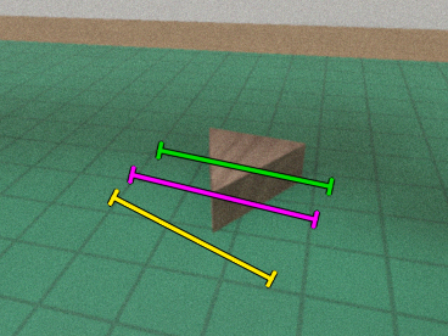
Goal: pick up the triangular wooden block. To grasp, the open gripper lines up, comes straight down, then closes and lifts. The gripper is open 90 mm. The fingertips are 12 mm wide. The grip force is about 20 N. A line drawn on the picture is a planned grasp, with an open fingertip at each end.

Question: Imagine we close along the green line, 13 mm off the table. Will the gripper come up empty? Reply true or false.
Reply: false
